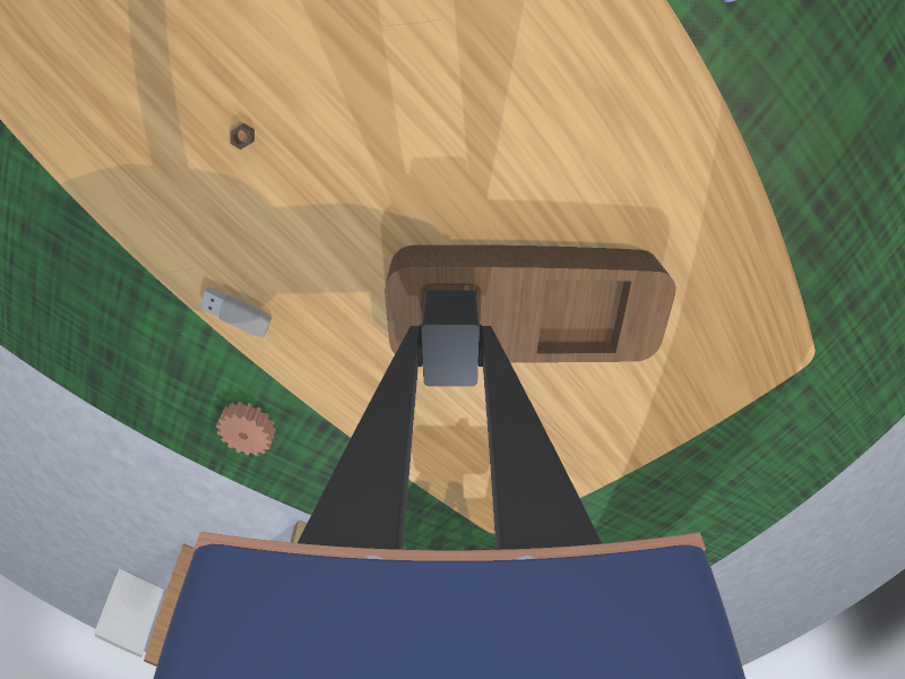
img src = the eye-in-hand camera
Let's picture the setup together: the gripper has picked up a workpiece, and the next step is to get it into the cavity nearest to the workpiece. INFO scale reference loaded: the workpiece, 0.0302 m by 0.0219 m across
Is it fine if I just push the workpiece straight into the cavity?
Yes. It's lined up and straight, so guide it straight in.

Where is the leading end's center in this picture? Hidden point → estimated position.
[450, 320]

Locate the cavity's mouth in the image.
[451, 317]

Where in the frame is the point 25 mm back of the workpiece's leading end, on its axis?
[450, 354]

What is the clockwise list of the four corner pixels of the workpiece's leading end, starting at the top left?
[424, 289], [477, 289], [475, 348], [426, 348]

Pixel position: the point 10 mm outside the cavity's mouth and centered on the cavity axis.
[450, 330]

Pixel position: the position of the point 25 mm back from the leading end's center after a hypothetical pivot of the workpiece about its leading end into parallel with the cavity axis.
[450, 354]

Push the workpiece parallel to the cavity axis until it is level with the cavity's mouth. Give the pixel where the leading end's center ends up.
[450, 317]

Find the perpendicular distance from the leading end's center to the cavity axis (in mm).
0 mm
